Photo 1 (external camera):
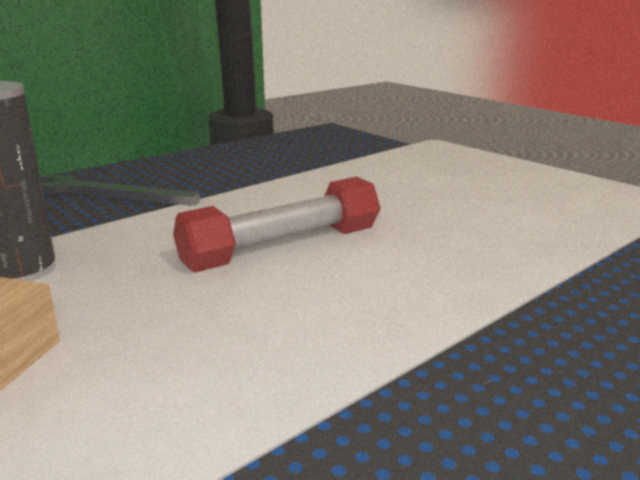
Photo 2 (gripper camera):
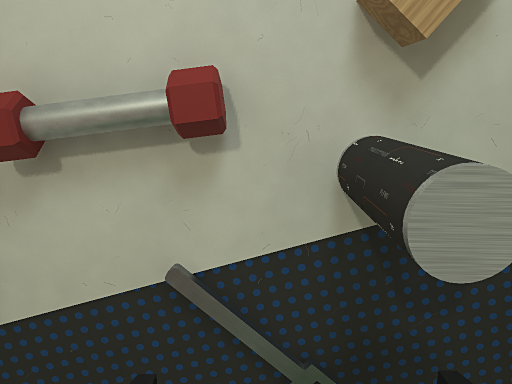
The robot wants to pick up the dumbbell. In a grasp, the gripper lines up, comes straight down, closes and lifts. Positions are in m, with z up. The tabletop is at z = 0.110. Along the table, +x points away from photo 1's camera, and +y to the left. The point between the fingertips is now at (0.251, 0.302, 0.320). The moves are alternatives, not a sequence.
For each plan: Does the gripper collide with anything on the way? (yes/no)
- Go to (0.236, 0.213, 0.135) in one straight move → yes
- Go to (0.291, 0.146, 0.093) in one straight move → yes
